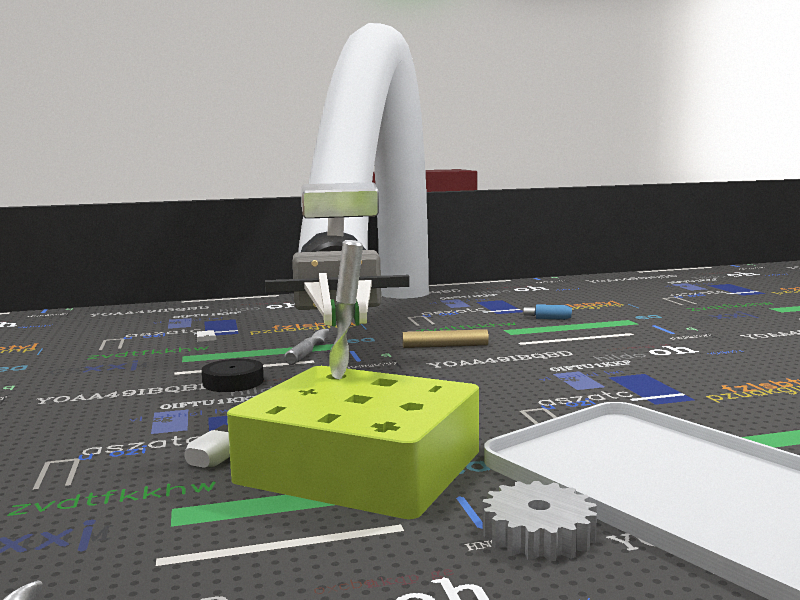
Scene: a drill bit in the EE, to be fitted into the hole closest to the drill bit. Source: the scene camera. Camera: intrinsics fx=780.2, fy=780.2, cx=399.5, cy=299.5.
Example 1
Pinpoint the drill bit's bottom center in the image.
(336, 376)
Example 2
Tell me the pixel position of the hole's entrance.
(336, 376)
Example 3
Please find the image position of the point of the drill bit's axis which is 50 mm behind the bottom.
(345, 300)
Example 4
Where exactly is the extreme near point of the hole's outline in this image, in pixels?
(336, 379)
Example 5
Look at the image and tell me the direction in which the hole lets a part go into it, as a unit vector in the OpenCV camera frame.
[0.02, 0.98, 0.20]
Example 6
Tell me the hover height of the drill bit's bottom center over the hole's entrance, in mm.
1.5 mm
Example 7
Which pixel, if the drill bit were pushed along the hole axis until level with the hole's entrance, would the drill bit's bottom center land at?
(336, 378)
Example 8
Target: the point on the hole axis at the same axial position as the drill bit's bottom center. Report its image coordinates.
(336, 374)
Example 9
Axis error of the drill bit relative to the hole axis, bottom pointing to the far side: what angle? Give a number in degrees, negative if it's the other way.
1
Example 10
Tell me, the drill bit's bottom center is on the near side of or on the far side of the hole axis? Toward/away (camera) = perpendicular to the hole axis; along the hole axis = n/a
Near side
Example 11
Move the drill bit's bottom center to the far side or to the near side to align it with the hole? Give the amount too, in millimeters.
Far side, 4.2 mm
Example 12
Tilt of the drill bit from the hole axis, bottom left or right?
Left
